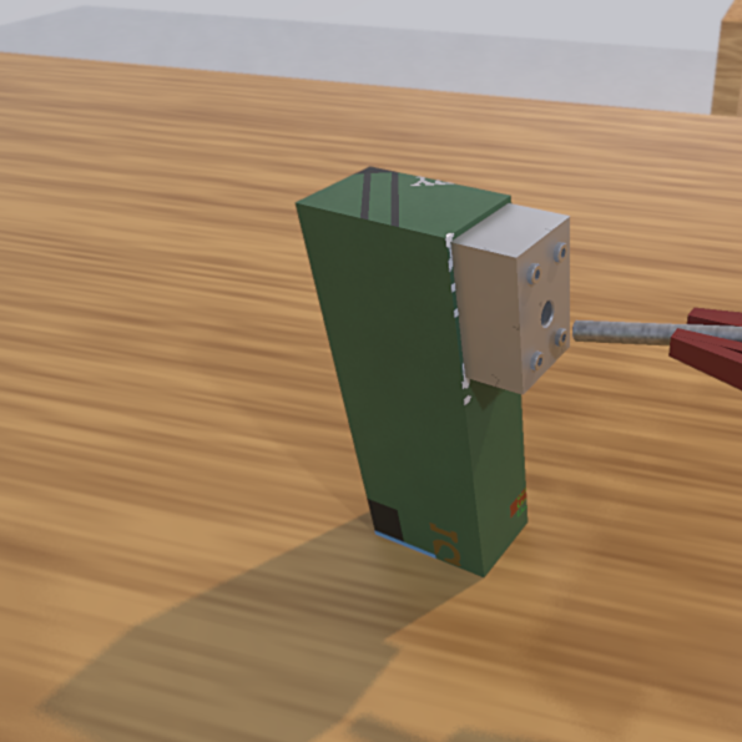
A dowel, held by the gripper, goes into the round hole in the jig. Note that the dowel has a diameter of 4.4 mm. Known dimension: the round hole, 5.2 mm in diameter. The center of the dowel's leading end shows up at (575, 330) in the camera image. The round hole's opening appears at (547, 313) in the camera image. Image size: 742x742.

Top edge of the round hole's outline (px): (550, 301)
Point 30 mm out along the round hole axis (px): (681, 348)
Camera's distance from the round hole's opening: 16.2 cm
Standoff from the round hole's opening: 6.9 mm
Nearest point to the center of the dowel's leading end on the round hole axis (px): (577, 321)
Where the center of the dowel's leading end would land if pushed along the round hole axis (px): (546, 323)

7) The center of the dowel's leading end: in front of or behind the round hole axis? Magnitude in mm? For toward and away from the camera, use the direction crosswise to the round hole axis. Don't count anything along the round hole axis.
0.3 mm behind

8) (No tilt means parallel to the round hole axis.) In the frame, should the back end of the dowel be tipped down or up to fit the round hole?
down

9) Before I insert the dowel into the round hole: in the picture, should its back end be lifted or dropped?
Dropped
